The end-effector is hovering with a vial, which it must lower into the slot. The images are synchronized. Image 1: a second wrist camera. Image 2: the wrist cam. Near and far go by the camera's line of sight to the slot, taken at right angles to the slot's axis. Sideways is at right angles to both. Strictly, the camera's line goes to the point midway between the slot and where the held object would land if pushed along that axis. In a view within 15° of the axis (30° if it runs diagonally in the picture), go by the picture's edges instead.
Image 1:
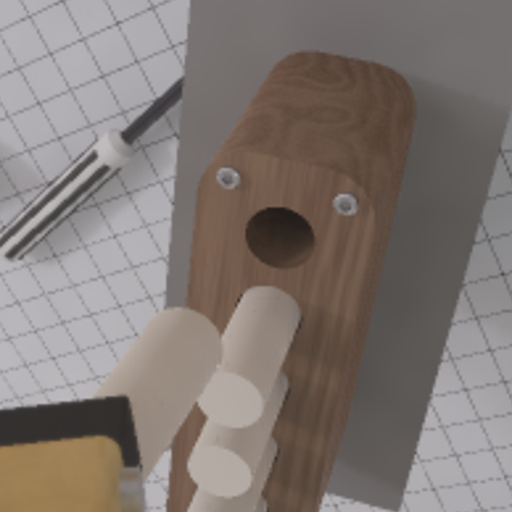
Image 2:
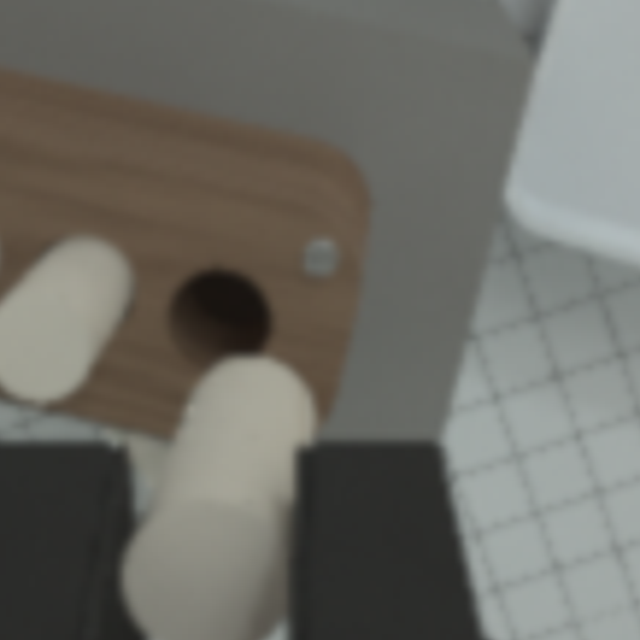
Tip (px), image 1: [187, 339]
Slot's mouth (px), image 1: [279, 238]
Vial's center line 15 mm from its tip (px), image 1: [145, 399]
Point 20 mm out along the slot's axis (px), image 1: [250, 299]
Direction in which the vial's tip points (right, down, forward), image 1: [0.39, -0.52, 0.76]
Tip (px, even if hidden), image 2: [252, 415]
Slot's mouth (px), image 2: [219, 320]
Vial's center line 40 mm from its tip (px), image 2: [217, 547]
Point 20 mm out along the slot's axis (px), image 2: [199, 367]
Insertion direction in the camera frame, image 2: [0.03, -0.21, 0.98]
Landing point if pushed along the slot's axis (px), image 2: [285, 303]
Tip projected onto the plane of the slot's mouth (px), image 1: [263, 198]
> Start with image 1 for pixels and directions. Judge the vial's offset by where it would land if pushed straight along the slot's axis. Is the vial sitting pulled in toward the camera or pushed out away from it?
Pulled in toward the camera, 6 mm.
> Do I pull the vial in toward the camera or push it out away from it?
Push it out away from the camera, 6 mm.
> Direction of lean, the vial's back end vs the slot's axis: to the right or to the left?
Left
